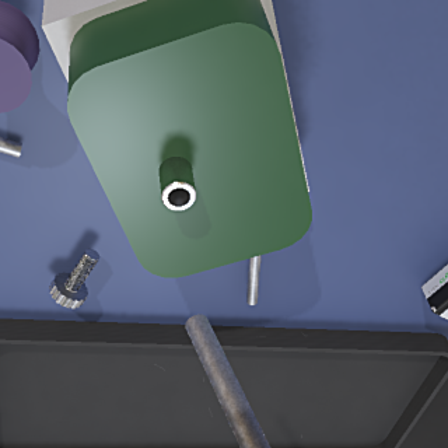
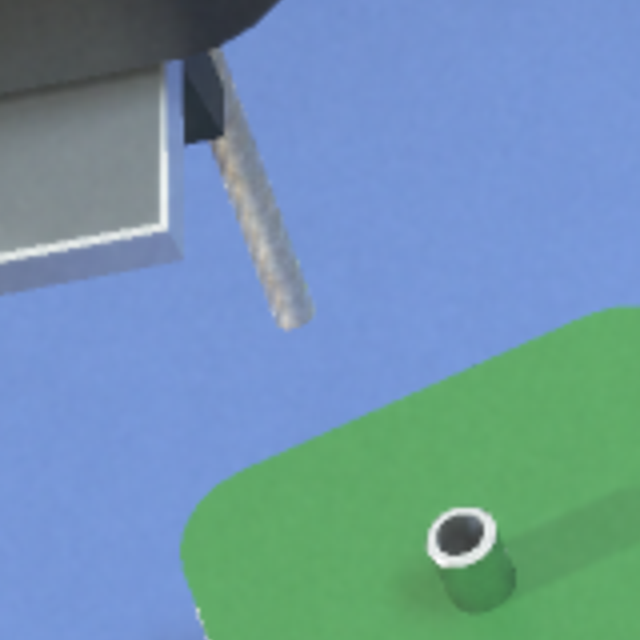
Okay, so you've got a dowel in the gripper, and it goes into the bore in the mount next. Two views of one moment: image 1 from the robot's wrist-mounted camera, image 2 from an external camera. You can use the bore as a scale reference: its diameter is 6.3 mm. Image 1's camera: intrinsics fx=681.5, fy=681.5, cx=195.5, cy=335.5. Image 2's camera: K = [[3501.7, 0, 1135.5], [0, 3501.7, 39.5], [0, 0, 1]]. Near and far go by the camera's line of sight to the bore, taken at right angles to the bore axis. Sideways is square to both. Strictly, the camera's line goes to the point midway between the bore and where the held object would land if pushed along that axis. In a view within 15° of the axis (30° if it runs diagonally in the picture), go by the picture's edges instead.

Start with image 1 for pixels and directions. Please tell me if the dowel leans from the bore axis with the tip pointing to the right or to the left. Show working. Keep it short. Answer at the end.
Tip at (196, 322)
20 mm back along its center line: (233, 400)
If it were straight, that would be at (207, 404)
The difference has a component of 25.9 px to the right
At about 5.52 px/mm, that's 25.9 / 5.52 = 4.7 mm
Its back end leans asin(4.7 / 20) = 14° that way, so its tip points to the left
Answer: left
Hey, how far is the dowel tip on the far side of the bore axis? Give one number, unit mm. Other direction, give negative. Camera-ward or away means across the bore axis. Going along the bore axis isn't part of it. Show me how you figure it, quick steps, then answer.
Image 1: tip at (196, 322), bore at (179, 197)
Image 2: tip at (295, 315), bore at (460, 534)
Let g be the gap along the axis, d the offset away from image 1's camera, and s the offset to the right in image 1
s ≈ 0.0 mm
In image 1 it looks 24.8 mm out along the axis: 0.61 g + 0.79 d = 24.8
In image 2 it looks -6.7 mm across the axis (right is positive): 0.98 d + 0.19 s = -6.7
Solving: g = 49.5 mm, d = -6.8 mm
Answer: -6.8
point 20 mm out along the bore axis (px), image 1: (186, 250)
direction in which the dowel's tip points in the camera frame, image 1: [-0.33, -0.71, 0.62]
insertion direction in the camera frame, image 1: [-0.10, -0.75, 0.65]
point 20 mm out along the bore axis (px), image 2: (419, 443)
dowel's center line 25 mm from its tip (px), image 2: (232, 142)
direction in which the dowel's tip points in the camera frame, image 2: [0.14, 0.80, 0.58]
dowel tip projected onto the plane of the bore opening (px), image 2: (406, 549)
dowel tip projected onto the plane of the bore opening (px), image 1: (176, 175)
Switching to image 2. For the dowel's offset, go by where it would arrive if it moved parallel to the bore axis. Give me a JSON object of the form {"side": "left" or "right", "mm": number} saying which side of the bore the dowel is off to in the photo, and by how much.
{"side": "left", "mm": 6.7}
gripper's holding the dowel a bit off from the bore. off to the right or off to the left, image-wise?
to the left
